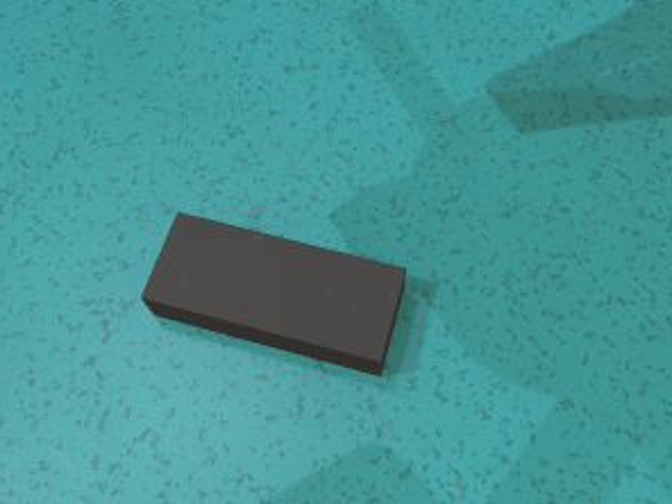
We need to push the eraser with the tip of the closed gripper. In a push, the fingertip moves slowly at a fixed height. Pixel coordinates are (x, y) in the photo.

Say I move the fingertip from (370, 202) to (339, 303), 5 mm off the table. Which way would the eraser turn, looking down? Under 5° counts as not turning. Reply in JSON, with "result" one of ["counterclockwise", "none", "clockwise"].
{"result": "clockwise"}
